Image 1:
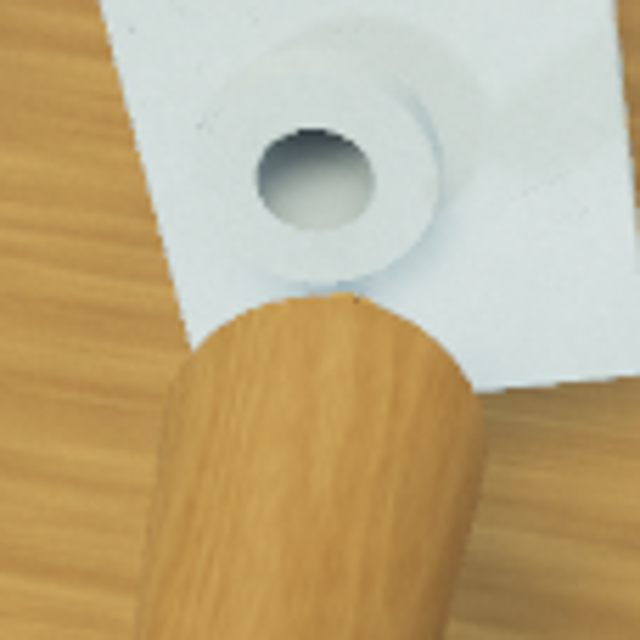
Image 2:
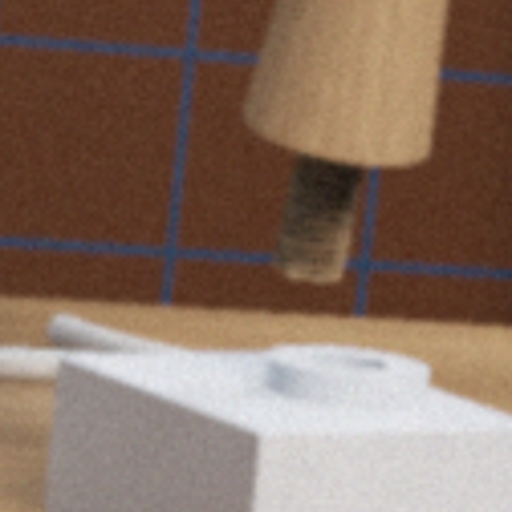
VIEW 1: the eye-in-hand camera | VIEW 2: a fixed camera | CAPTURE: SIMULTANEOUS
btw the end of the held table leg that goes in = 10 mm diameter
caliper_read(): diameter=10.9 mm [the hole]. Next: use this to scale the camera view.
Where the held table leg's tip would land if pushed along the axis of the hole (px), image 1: (351, 270)
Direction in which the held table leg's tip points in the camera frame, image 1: [0.01, -0.40, 0.92]

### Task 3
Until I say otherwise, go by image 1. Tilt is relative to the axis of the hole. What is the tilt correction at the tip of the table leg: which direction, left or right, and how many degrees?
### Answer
Left, 2°

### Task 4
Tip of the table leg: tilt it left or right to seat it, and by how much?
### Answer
Left by 2°
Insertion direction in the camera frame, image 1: [0.00, -0.58, 0.82]
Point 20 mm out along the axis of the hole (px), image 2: (363, 219)
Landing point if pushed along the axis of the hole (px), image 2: (299, 347)
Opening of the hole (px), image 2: (348, 361)
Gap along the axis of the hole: 11.1 mm
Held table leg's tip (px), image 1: (344, 340)
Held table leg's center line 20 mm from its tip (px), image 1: (324, 442)
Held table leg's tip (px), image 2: (307, 269)

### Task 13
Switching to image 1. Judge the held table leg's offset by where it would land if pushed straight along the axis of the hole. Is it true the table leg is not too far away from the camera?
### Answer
No

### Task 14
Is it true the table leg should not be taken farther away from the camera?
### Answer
Yes
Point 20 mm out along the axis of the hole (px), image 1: (297, 308)

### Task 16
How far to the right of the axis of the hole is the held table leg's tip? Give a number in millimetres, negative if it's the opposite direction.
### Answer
4.3
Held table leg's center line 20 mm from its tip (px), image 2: (335, 135)
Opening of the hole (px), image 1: (315, 181)

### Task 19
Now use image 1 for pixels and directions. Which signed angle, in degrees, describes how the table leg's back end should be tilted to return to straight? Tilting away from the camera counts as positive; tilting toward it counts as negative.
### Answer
+12°

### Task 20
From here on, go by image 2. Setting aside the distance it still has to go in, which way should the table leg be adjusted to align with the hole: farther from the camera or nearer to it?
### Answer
Nearer

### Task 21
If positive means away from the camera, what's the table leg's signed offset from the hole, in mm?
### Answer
+7.4 mm
